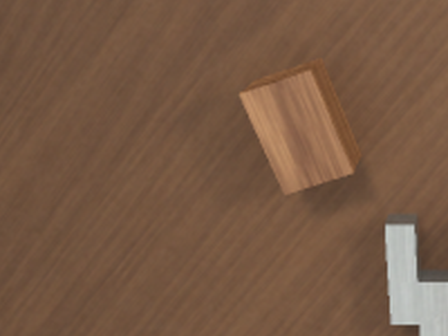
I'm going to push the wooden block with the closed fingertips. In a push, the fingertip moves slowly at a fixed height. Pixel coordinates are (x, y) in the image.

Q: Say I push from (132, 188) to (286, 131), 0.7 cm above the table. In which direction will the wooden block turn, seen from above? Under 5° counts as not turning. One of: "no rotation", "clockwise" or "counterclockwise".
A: no rotation

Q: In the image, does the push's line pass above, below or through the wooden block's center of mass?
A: Through it

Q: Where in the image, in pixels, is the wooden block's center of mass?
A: (303, 126)

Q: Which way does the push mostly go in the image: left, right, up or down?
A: right
